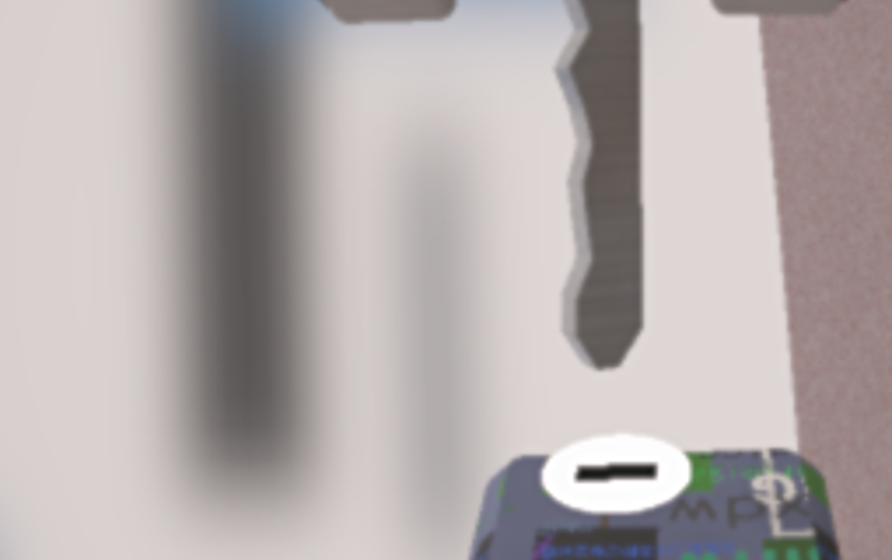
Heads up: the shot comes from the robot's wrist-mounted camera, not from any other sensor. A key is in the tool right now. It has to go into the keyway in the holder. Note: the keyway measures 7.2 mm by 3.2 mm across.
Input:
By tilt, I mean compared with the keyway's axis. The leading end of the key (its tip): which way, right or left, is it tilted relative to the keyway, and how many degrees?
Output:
Left, 2°
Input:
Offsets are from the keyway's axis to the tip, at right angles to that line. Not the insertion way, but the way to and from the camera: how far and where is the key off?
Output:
2.1 mm too close to the camera
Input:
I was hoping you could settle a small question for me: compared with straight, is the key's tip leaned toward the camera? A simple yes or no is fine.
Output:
Yes
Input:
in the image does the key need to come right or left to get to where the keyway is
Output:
right
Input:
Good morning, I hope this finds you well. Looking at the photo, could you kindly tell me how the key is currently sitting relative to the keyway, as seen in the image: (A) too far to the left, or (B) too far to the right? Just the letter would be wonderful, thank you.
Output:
A
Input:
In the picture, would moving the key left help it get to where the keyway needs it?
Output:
No
